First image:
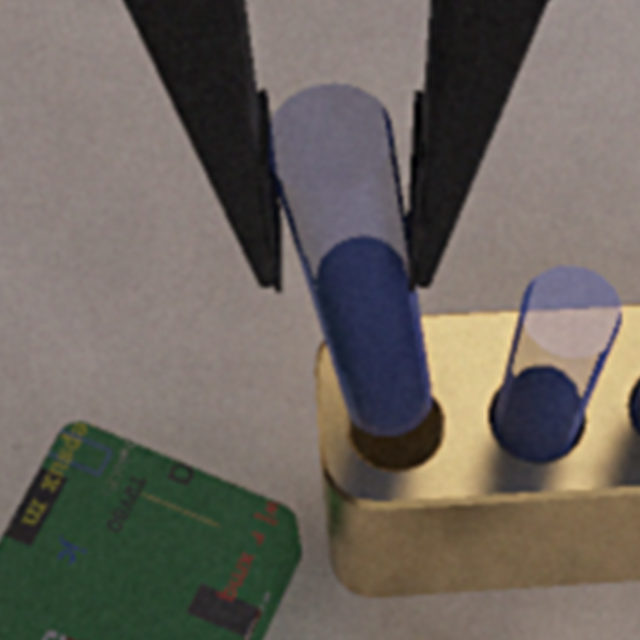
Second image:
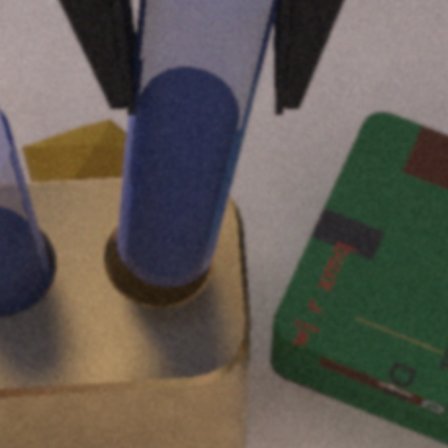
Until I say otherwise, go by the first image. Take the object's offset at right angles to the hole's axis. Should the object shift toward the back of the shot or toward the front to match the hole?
Toward the front
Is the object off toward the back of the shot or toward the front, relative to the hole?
Toward the back
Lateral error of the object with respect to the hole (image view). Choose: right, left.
Left
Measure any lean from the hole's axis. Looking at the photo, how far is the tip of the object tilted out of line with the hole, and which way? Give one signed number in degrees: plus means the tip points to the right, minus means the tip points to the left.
7°
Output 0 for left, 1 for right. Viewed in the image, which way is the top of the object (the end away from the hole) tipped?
0
